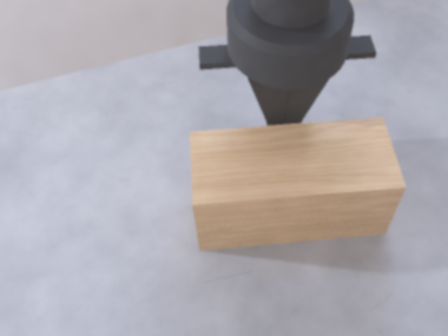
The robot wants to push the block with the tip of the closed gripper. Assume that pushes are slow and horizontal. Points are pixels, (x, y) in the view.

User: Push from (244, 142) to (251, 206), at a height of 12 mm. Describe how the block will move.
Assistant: It slides, and turns counterclockwise by about 30° (seen from above).
